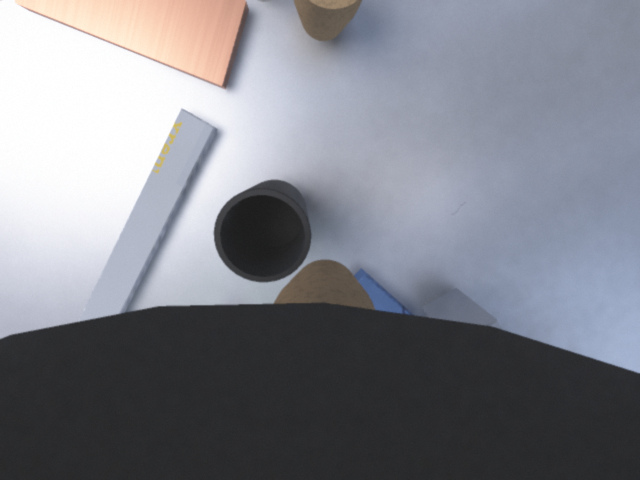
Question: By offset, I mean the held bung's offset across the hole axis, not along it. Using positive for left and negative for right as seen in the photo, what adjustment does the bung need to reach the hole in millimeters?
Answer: +19.3 mm

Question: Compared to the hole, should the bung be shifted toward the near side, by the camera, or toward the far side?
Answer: Toward the near side, 13.6 mm.

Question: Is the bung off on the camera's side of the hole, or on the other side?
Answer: the other side

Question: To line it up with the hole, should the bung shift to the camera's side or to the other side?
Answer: the camera's side

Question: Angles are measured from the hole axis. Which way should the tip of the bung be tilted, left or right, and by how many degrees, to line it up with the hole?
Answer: Left, 6 degrees
